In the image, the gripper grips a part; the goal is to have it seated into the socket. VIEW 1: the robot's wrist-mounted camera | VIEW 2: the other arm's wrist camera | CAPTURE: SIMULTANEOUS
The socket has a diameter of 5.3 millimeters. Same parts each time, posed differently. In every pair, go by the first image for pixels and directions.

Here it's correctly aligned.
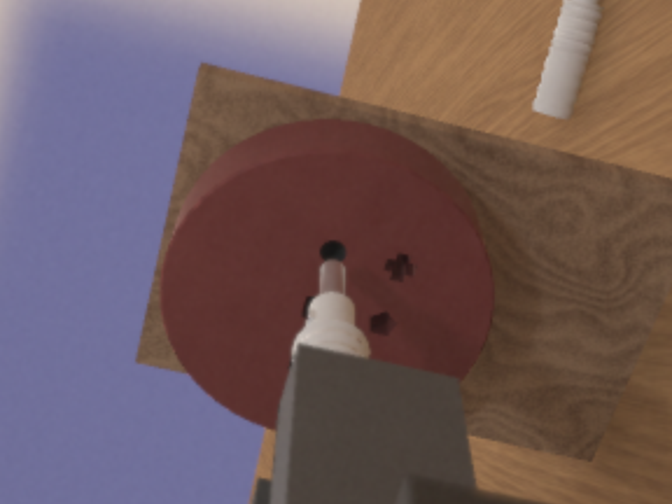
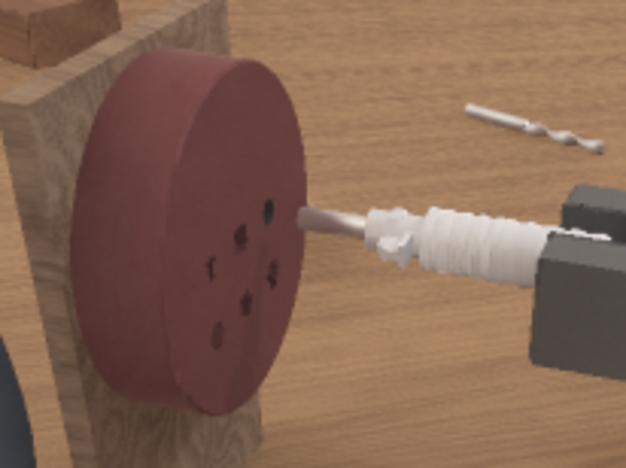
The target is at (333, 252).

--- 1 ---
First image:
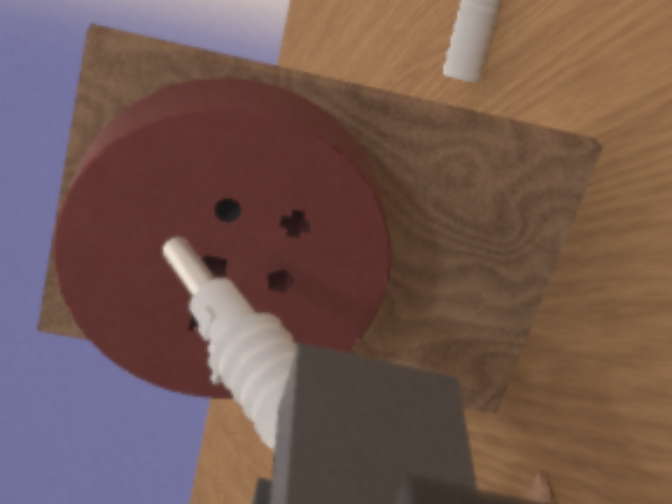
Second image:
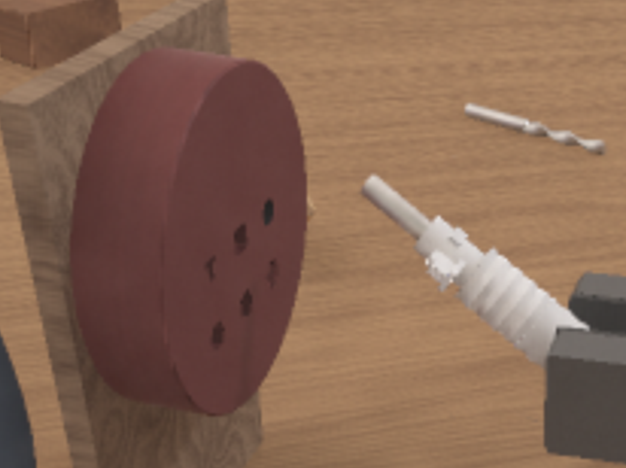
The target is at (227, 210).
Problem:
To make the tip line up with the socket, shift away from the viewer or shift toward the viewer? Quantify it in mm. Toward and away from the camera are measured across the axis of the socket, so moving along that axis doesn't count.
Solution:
Away, 2.0 mm
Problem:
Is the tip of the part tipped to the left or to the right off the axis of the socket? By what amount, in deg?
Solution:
Left, 31°
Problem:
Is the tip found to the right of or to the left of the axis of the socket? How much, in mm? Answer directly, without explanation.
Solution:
Left, 8.6 mm

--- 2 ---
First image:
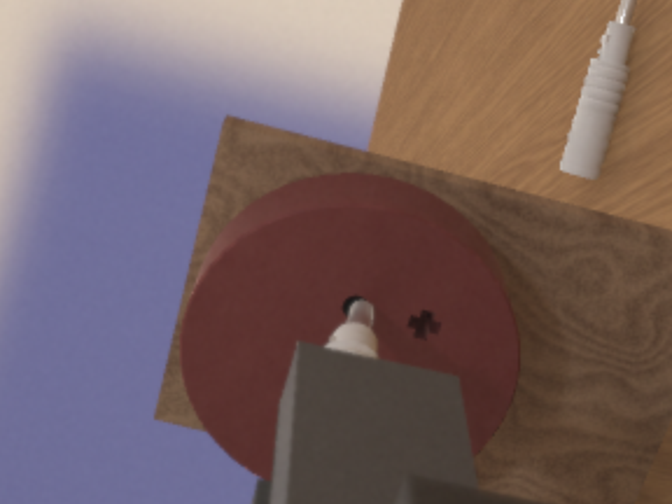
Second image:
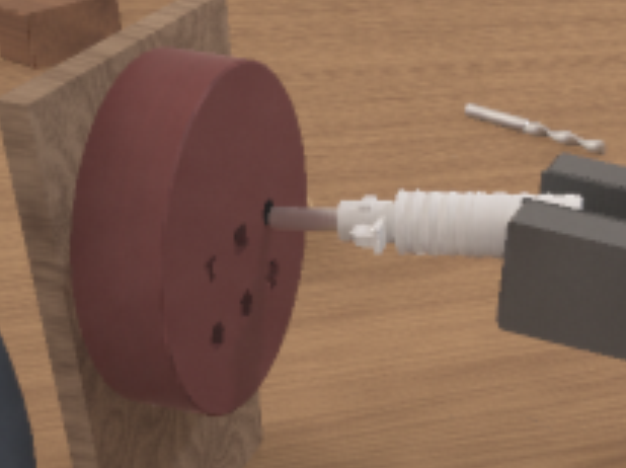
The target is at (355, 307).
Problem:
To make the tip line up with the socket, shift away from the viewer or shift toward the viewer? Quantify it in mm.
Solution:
Toward, 0.2 mm
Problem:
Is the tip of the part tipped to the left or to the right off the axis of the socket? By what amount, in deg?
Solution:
Right, 5°
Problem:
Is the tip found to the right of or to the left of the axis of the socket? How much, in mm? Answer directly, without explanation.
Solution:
Right, 1.2 mm
